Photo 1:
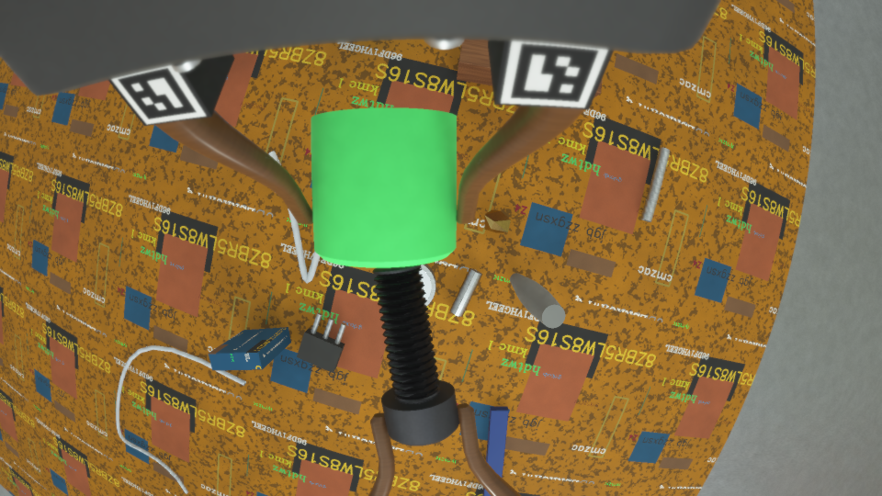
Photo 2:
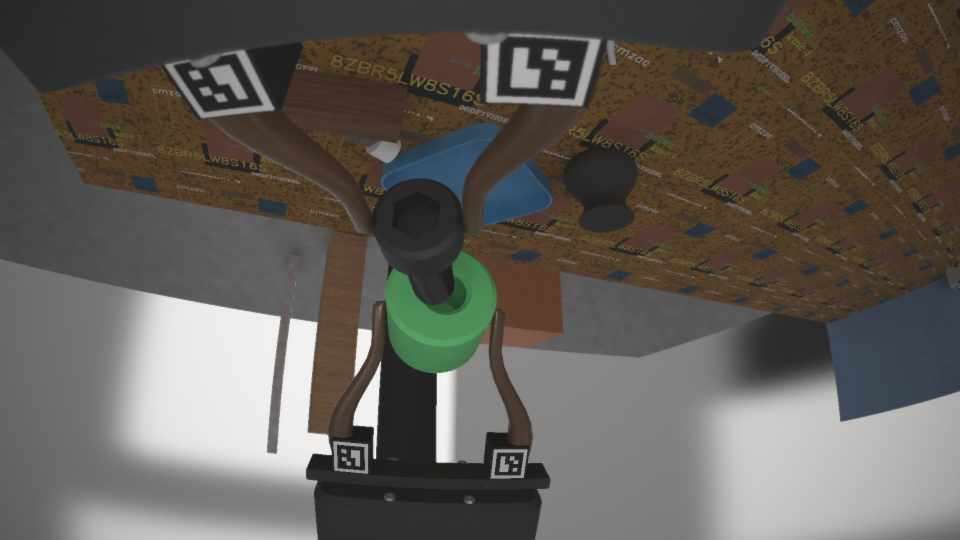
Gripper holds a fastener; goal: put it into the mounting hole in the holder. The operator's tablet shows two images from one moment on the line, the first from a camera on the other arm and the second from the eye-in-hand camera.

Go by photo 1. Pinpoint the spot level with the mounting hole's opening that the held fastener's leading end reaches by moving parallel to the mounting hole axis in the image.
(396, 252)

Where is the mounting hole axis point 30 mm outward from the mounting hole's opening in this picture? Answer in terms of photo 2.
(454, 252)

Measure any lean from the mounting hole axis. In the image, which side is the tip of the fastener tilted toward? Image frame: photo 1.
Left

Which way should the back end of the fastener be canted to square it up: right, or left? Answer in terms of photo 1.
It should be canted left.

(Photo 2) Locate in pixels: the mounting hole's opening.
(445, 290)

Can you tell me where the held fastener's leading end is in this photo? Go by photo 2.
(433, 286)

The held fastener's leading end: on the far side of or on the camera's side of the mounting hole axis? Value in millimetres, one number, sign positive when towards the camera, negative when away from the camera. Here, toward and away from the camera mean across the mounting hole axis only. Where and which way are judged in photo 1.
1

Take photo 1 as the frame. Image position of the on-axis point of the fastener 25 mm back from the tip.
(408, 342)

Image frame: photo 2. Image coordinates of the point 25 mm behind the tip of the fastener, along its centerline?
(427, 261)

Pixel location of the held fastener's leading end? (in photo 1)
(396, 266)

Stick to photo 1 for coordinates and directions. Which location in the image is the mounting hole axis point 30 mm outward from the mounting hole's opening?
(384, 340)

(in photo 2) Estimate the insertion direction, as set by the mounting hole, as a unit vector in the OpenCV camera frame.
[-0.15, 0.48, 0.87]

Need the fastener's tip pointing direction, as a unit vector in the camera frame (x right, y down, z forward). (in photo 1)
[-0.14, -0.99, -0.06]

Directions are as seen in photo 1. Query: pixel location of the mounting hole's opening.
(380, 252)

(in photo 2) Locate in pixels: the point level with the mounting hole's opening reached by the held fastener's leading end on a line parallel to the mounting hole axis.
(433, 291)

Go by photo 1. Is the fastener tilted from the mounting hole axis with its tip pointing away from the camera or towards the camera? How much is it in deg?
7.6° away

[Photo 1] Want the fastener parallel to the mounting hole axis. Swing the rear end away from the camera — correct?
yes

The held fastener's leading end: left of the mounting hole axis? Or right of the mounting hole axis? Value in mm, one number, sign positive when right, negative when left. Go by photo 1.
5
